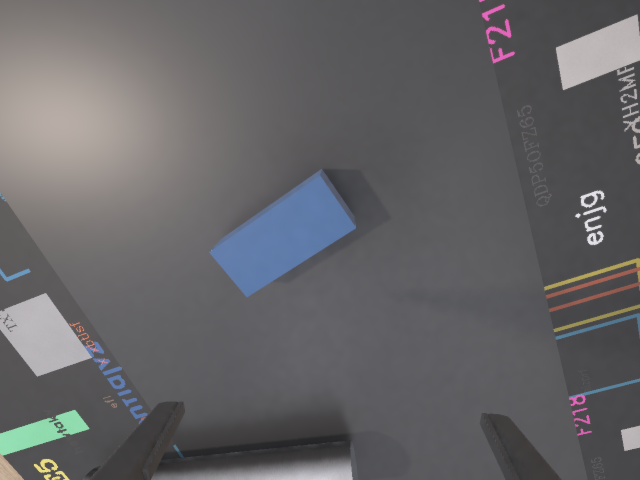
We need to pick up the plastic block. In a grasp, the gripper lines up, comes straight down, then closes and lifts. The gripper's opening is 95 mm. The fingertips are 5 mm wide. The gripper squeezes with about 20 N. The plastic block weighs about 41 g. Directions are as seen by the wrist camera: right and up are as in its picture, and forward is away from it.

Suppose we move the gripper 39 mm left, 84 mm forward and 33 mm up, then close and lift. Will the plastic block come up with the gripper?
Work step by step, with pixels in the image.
Open fingertips: (171, 277) and (340, 281)
Their height above the table: 9 mm
Way in: clear.
The fingers overlap it by 13 mm from their tips.
They meet a corner or a slope.
That's too steep for friction to hold.
Answer: No
